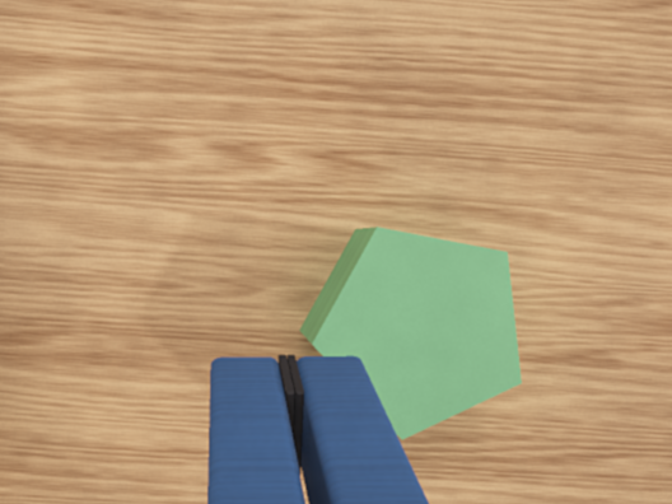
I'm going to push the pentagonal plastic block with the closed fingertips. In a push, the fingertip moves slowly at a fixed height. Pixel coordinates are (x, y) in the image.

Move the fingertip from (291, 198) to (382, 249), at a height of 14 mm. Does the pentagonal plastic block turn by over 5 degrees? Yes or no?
Yes
